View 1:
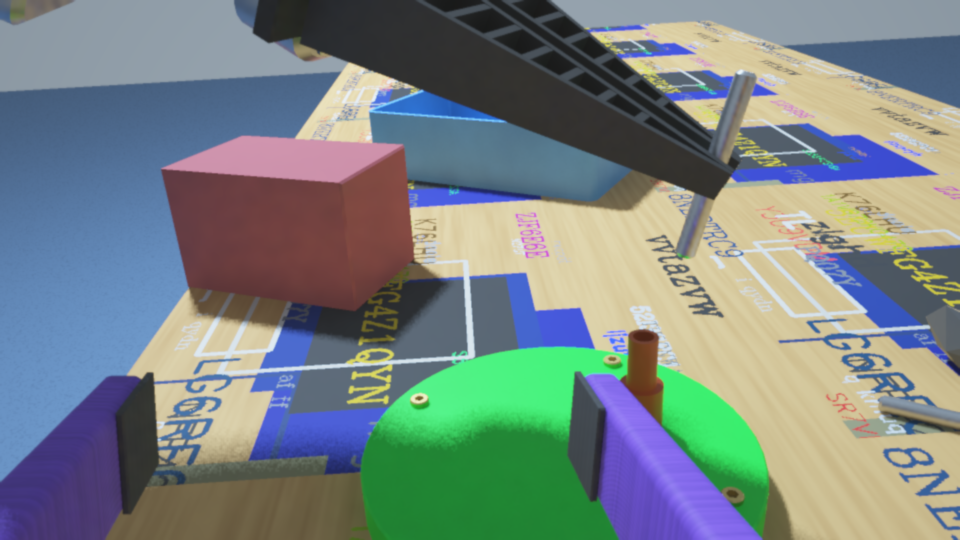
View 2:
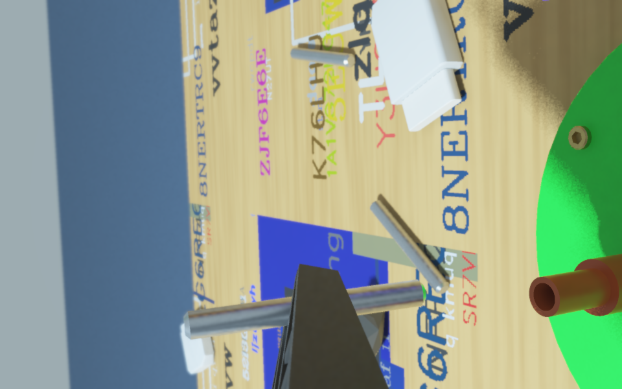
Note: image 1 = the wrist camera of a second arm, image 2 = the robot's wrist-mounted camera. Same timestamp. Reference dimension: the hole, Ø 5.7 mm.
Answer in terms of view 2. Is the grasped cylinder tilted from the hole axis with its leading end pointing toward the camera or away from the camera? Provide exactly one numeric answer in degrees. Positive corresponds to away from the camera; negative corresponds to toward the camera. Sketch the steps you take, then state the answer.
If it were straight, the grasped cylinder would be seen about 53° from end-on
It's seen about 70° from end-on
Its back end leans 70 - 53 = 17° away from the camera, so its leading end points toward the camera
Answer: -17
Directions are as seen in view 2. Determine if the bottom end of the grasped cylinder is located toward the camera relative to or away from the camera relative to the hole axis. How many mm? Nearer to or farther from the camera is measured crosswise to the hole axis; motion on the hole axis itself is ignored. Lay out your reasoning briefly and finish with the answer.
View 2: leading end at [422, 292], hole at [544, 296]
View 1: leading end at [684, 256], hole at [643, 336]
Let g be the gap along the axis, d the offset away from view 2's camera, and s the offset downward in view 2
s ≈ -5.0 mm
In view 2 it looks 22.1 mm out along the axis: 0.7 g + 0.71 d + 0.02 s = 22.1
In view 1 it looks 9.1 mm across the axis (right is positive): 0.86 d - 0.52 s = 9.1
Solving: g = 24.0 mm, d = 7.6 mm
Answer: Away, 7.6 mm
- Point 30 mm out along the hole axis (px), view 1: [648, 232]
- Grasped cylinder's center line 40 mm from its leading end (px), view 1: [737, 99]
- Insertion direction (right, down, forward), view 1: [0.05, 0.91, 0.41]
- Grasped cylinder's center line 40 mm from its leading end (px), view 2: [219, 321]
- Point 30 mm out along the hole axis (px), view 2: [425, 318]
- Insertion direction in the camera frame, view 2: [0.87, -0.07, 0.48]
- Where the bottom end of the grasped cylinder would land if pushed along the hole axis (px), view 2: [512, 277]
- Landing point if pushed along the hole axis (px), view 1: [678, 339]
